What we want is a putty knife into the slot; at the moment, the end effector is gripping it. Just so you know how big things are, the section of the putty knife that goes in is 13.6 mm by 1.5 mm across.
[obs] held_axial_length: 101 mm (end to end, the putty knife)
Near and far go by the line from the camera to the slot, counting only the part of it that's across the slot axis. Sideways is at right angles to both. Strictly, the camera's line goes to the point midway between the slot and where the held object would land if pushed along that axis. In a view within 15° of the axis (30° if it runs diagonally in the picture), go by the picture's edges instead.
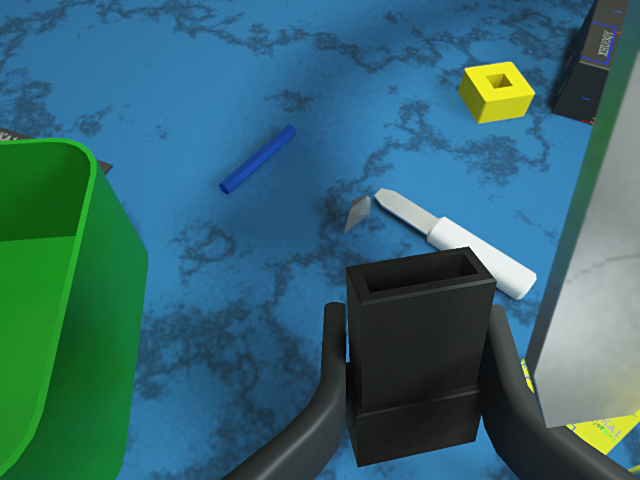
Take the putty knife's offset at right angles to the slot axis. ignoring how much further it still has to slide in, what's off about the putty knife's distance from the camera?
it's too close

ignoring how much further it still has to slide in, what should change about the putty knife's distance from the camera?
make it farther

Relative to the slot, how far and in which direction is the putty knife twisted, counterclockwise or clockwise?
It's twisted 4° clockwise.

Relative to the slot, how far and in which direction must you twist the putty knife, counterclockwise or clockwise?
Twist it 4° counterclockwise.

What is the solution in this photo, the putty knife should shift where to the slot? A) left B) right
A
